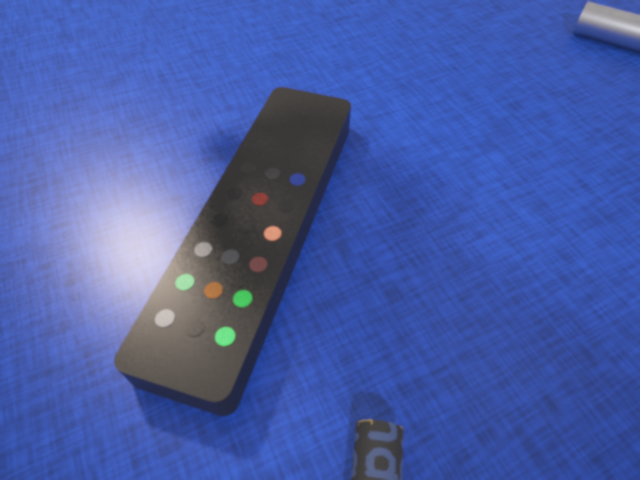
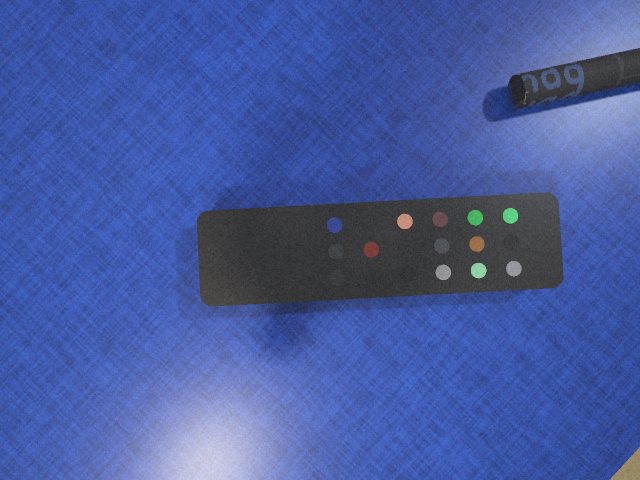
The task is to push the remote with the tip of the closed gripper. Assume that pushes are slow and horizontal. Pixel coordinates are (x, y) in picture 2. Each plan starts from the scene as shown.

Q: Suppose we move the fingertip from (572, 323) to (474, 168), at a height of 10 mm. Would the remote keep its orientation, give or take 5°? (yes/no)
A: no

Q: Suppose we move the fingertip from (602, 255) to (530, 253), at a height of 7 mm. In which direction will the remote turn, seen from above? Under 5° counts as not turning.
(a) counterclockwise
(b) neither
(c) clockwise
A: b

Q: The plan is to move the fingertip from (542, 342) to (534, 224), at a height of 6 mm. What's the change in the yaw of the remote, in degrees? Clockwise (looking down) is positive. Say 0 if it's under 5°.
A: -21

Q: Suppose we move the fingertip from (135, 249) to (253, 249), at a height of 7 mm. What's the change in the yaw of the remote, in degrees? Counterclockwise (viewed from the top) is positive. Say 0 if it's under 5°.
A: 0
